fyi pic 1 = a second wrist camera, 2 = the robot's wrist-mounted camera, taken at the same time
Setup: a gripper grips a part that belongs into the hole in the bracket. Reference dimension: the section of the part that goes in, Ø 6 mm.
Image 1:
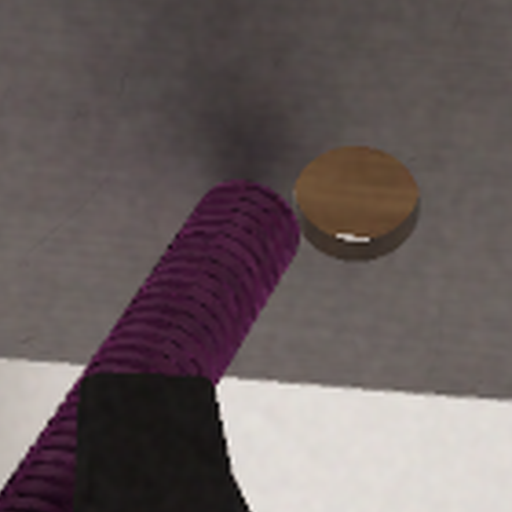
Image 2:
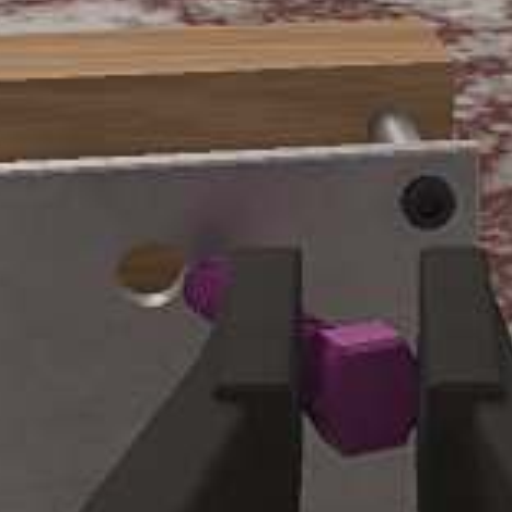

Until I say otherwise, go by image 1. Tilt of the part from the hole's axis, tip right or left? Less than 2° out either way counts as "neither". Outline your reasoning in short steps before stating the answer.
Tip at (249, 224)
20 mm back along its center line: (109, 443)
If it were straight, that would be at (227, 413)
The difference has a component of 118.2 px left
At about 21.65 px/mm, that's 118.2 / 21.65 = 5.5 mm
Its rear end leans asin(5.5 / 20) = 16° that way, so its tip points right
Final answer: Right
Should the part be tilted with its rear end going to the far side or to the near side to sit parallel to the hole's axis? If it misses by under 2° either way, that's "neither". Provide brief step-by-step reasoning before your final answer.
Tip at (249, 224)
20 mm back along its center line: (109, 443)
If it were straight, that would be at (227, 413)
The difference has a component of 50.3 px to the far side
At about 18.71 px/mm, that's 50.3 / 18.71 = 2.7 mm
Its rear end leans asin(2.7 / 20) = 8° that way, so its tip points to the near side
Final answer: Near side
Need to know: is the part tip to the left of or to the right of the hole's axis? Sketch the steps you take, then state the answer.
Tip at (249, 224), hole at (355, 204)
Gap along the axis ≈ 3.7 mm
Pushed straight in, it lands at (253, 195)
Its miss has a component of 102.9 px left
Scale that way ≈ 18.41 px/mm
Offset = 102.9 / 18.41 = 5.6 mm
Final answer: Left
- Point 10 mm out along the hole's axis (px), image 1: (353, 288)
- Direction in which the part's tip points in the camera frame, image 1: [0.39, -0.49, 0.78]
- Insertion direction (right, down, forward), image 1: [0.12, -0.41, 0.90]
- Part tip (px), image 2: (208, 285)
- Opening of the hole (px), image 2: (150, 274)
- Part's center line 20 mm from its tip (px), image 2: (283, 335)
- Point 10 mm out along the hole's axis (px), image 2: (155, 314)
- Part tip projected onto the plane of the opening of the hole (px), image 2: (206, 271)
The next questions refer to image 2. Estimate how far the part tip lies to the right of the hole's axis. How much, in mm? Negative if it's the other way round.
+5.6
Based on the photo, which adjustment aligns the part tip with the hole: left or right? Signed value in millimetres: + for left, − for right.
+5.6
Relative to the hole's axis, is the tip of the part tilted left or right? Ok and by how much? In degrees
17° left
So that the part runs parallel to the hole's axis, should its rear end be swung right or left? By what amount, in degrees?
17° left
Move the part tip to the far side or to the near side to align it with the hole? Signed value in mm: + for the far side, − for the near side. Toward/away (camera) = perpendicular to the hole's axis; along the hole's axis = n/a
-0.7
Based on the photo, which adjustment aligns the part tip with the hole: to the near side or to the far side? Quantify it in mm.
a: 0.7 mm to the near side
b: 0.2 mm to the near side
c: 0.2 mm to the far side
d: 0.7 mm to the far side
a
